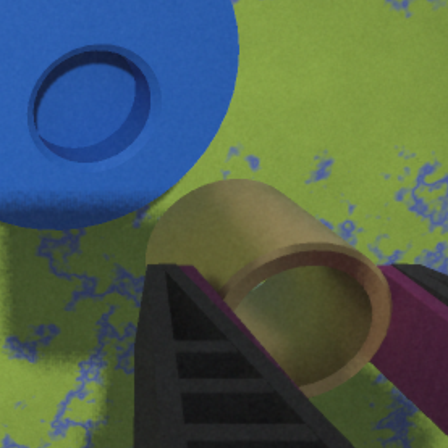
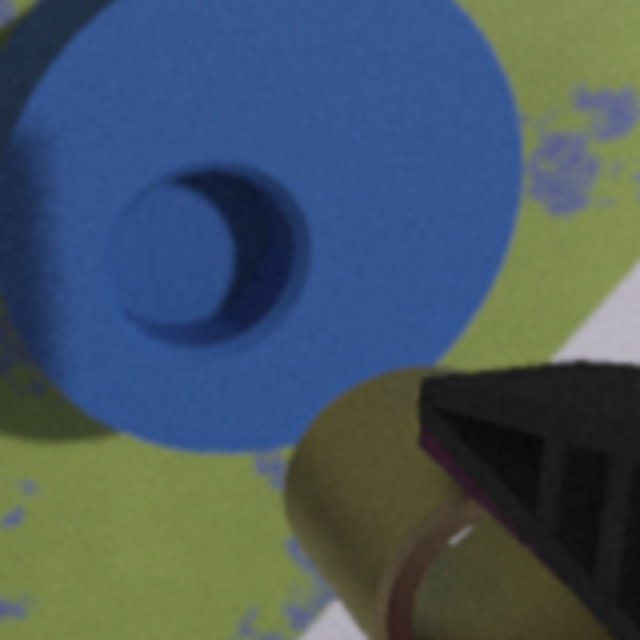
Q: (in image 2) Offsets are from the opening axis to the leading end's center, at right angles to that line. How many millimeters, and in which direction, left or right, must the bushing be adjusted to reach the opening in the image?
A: 1.3 mm, right
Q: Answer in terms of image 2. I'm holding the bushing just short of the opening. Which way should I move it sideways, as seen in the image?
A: Right.
